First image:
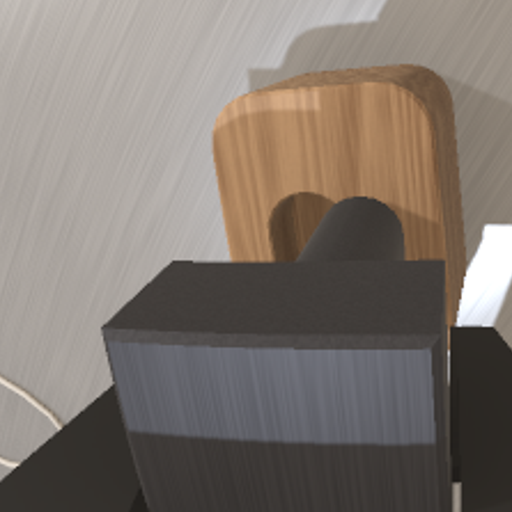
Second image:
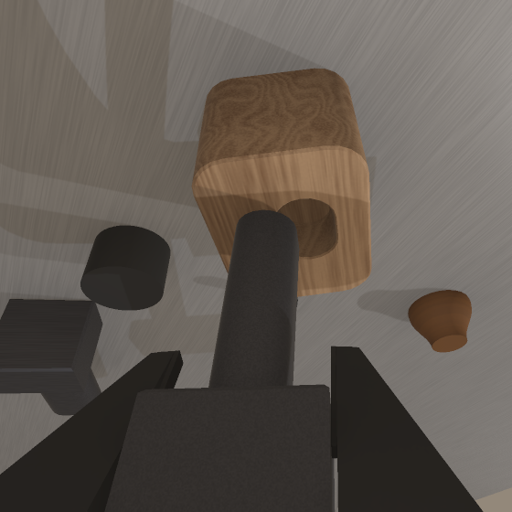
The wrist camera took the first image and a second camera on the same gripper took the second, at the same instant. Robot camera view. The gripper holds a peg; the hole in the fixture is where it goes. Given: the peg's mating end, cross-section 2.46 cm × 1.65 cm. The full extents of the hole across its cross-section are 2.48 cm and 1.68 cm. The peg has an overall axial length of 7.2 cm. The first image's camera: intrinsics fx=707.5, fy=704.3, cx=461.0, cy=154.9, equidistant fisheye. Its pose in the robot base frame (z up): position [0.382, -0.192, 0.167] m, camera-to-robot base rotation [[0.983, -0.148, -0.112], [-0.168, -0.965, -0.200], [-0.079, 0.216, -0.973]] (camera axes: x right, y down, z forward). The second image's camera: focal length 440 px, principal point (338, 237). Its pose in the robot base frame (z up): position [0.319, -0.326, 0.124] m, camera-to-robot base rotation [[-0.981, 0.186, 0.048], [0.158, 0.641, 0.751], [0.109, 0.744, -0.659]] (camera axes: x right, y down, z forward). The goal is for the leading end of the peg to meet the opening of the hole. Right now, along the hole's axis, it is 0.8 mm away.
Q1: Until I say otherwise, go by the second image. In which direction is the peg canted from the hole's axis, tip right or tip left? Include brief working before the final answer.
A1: Tip at (269, 237)
50 mm back along its center line: (250, 417)
If it were straight, that would be at (270, 414)
The difference has a component of 20.8 px left
At about 4.84 px/mm, that's 20.8 / 4.84 = 4.3 mm
Its tail end leans asin(4.3 / 50) = 5° that way, so its tip points right
=> Right

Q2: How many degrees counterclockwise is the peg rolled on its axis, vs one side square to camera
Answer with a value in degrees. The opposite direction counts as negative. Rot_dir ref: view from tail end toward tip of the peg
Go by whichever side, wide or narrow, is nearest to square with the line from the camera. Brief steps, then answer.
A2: Across its tip, its midline runs from (244, 237) to (294, 236)
Square to the camera, that would run from (243, 234) to (294, 239)
So it's rolled about 12° counterclockwise
=> 12

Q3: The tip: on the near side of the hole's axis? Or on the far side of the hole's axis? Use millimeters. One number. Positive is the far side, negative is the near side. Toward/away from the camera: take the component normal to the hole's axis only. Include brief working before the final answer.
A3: The second image: tip at (269, 237), hole at (306, 231)
The first image: tip at (363, 254), hole at (312, 253)
Let g be the gap along the axis, d the offset away from the second image's camera, and s the offset to the right in the second image
s ≈ -10.7 mm
In the second image it looks 0.8 mm out along the axis: 0.74 g + 0.67 d + 0.04 s = 0.8
In the first image it looks -6.0 mm out along the axis: 0.44 g - 0.72 d + 0.53 s = -6.0
Solving: g = 0.8 mm, d = 0.9 mm
=> 0.9

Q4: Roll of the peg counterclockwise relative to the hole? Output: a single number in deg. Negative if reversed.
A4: -3
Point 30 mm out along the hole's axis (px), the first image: (262, 316)
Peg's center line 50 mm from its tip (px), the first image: (317, 381)
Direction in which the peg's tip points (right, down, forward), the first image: [-0.01, -0.20, 0.98]
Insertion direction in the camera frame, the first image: [0.08, -0.22, 0.97]
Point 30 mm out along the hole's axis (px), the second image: (314, 322)
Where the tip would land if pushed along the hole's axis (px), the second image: (269, 235)
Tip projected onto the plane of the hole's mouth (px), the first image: (364, 253)
